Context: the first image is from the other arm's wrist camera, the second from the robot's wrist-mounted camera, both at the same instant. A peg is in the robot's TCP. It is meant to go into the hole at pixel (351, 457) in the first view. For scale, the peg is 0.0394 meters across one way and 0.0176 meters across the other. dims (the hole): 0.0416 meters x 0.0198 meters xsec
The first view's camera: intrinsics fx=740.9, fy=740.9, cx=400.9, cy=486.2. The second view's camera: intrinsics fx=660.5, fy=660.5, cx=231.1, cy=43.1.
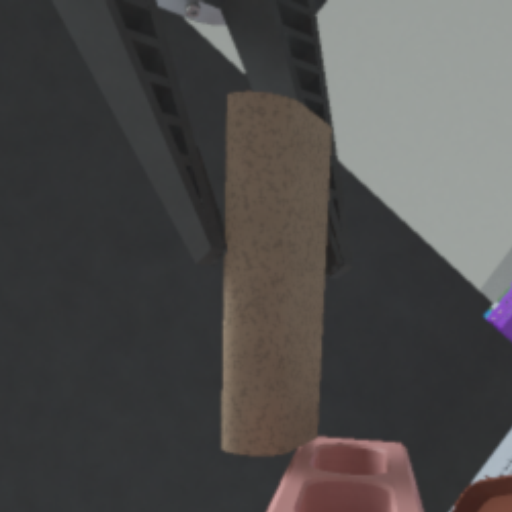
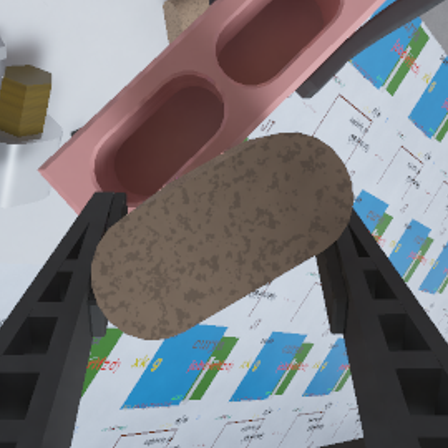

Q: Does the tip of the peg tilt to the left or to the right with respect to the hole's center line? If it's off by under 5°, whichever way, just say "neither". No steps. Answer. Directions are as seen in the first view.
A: neither

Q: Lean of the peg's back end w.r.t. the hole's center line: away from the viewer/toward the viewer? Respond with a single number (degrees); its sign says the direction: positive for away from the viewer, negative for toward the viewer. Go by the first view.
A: 0

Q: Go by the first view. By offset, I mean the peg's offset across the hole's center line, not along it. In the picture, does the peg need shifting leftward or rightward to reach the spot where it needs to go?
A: It needs shifting rightward.

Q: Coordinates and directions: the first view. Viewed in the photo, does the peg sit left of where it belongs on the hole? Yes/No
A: Yes

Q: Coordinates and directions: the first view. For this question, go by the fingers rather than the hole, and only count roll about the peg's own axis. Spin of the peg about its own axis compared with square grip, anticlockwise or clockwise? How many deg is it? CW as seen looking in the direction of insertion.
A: 29° anticlockwise

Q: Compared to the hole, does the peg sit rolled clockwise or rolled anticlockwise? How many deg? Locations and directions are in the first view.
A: 15° clockwise

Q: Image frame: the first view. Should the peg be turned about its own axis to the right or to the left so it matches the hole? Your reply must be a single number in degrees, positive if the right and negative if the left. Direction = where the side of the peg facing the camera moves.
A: 15
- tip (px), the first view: [272, 442]
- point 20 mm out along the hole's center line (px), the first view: [356, 386]
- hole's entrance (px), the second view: [159, 138]
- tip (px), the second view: [221, 192]
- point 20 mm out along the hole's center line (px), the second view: [151, 136]
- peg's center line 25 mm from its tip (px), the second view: [221, 200]
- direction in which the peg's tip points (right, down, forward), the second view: [-0.02, 0.15, 0.99]
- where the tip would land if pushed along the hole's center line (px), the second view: [221, 191]
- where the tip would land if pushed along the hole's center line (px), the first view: [271, 453]
